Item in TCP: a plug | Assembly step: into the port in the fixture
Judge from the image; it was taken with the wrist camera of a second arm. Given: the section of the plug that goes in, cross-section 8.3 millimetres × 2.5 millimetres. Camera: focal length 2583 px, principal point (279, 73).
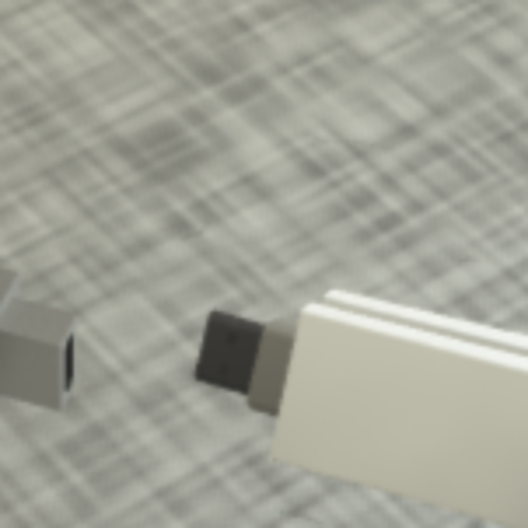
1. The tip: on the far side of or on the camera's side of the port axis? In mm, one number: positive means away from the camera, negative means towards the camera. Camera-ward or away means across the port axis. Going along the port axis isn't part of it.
-5.7
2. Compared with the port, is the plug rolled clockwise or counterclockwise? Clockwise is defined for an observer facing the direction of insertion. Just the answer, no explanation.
clockwise
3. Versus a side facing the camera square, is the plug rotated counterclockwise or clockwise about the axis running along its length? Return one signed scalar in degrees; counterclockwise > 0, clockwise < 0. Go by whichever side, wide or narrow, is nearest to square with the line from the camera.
11.7
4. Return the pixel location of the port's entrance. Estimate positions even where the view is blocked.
(69, 363)
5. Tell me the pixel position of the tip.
(203, 344)
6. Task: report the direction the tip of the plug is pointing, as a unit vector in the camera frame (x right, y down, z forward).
[-0.94, -0.24, 0.25]
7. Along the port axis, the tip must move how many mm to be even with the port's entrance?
15.8 mm
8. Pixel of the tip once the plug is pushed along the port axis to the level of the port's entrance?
(71, 309)
